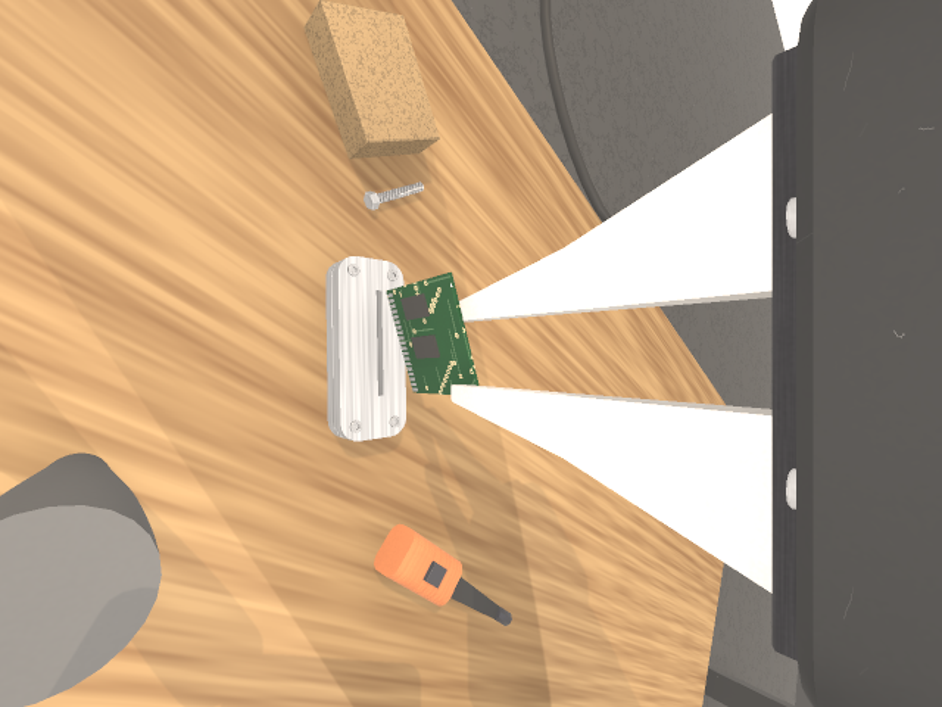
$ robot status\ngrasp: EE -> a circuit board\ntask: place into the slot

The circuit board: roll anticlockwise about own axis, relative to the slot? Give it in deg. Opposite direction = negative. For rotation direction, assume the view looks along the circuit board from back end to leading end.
16
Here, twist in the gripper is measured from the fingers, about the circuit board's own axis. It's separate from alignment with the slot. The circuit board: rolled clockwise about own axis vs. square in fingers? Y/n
No
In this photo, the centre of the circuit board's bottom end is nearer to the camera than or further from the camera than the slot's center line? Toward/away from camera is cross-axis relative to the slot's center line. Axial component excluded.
Further
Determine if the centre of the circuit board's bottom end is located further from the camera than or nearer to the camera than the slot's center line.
Further
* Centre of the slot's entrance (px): (379, 343)
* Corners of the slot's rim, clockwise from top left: (376, 290), (381, 290), (383, 395), (378, 396)
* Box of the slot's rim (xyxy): [376, 290, 383, 396]
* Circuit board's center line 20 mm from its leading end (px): (432, 339)
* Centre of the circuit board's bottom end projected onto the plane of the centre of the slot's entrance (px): (391, 343)
